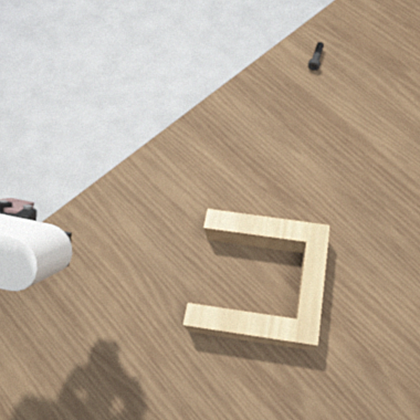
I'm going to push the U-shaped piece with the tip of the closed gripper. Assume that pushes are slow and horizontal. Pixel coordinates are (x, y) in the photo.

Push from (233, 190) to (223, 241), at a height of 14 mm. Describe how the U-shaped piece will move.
It slides, and turns counterclockwise by about 20° (seen from above).
